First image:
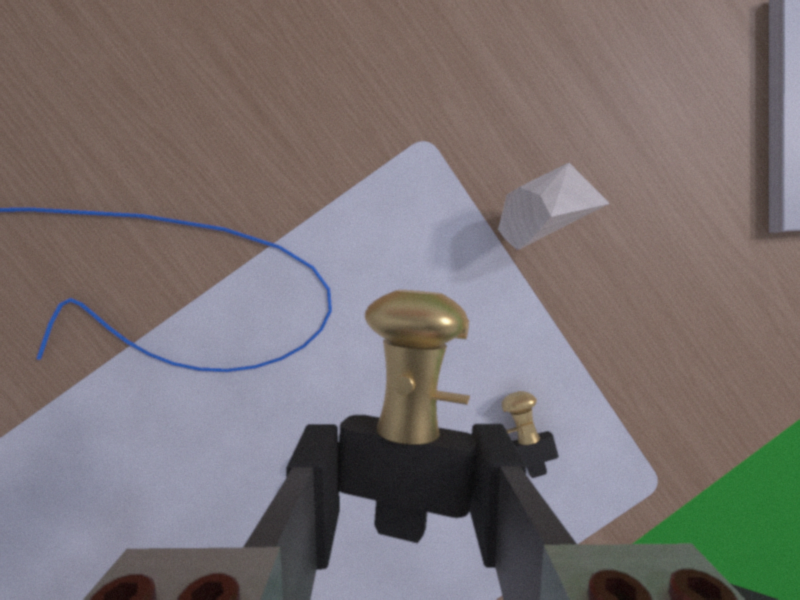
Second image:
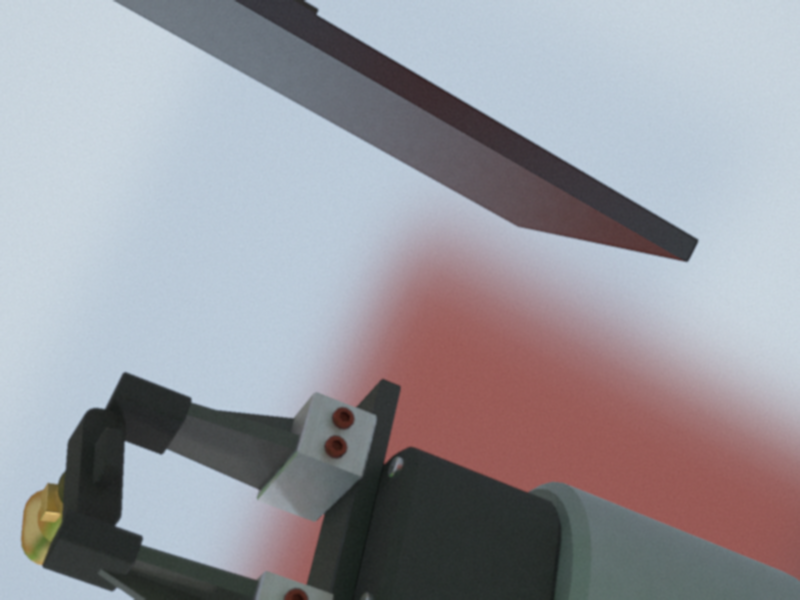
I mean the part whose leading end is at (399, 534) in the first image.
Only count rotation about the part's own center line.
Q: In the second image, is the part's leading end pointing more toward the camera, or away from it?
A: toward
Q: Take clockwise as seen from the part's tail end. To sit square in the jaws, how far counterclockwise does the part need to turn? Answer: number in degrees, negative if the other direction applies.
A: 16.0
